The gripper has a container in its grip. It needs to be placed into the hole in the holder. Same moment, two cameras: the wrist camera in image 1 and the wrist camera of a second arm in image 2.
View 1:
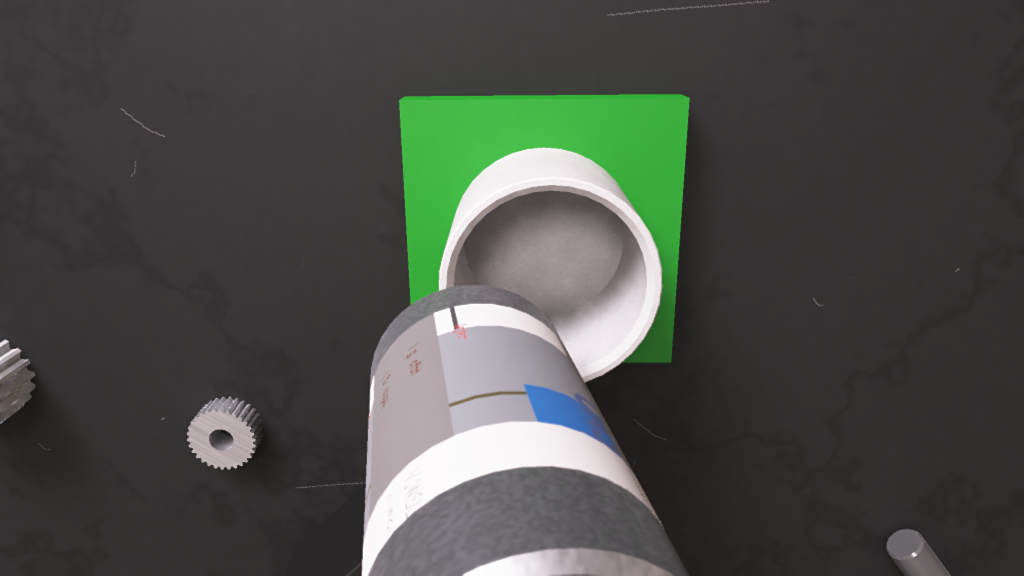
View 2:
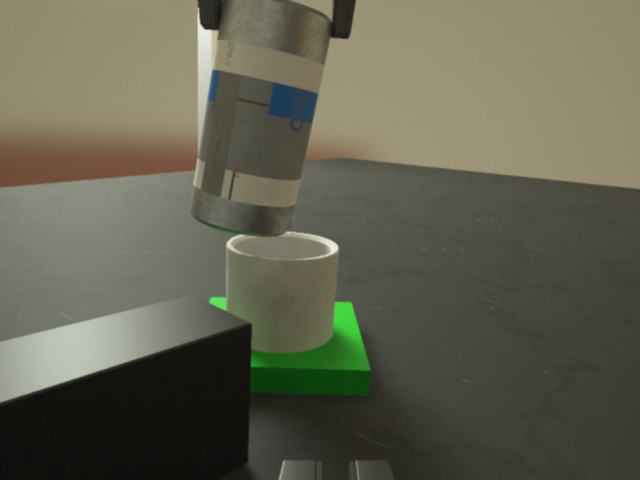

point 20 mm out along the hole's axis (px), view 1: [554, 317]
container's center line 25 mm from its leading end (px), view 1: [481, 424]
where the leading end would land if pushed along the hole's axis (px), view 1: [472, 349]
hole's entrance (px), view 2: [283, 244]
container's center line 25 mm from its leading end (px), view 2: [249, 170]
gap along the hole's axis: 14.3 mm

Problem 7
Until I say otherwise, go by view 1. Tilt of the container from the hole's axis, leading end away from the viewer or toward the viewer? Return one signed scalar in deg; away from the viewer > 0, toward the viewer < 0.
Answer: -0.7
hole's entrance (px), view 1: [550, 288]
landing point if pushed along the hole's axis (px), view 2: [239, 251]
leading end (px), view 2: [240, 222]
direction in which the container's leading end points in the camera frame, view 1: [-0.16, -0.34, 0.93]

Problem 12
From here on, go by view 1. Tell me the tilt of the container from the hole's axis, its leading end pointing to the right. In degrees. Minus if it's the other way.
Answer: -9.1
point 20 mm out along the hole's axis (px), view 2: [284, 206]
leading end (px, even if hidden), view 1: [469, 373]

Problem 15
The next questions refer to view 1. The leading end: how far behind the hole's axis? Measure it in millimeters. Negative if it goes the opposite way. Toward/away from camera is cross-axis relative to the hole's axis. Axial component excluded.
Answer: 17.2

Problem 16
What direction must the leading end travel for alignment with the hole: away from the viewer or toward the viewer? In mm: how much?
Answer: 17.2 mm toward
